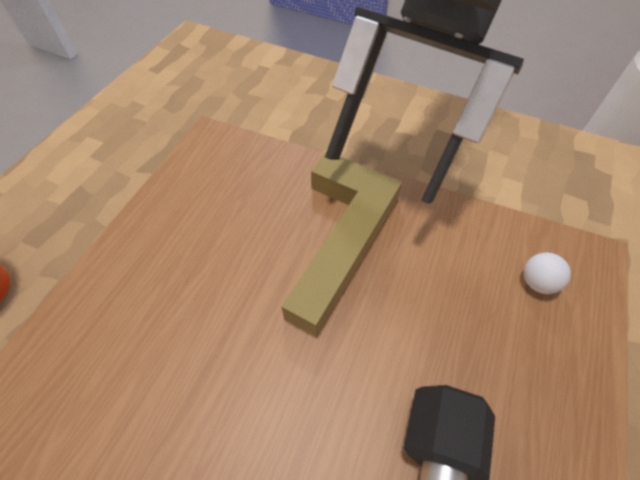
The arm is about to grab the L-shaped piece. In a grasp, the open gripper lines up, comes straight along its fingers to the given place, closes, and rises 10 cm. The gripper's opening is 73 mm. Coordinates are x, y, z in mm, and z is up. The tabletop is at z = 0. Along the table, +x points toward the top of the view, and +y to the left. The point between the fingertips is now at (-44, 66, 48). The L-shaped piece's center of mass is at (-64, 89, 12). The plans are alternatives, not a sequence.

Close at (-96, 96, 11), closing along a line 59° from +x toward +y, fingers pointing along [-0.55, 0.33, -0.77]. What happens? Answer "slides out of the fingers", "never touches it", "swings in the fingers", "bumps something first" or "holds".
holds

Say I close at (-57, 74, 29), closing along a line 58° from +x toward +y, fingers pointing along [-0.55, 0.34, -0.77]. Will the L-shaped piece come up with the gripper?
No

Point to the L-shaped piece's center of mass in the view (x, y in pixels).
(345, 228)

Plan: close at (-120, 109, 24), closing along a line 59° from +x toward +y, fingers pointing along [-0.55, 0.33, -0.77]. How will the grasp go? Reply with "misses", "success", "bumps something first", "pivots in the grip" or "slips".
success

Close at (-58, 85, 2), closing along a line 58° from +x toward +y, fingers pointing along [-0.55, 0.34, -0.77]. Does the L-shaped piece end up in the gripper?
No.

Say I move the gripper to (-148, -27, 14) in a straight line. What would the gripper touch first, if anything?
Nothing
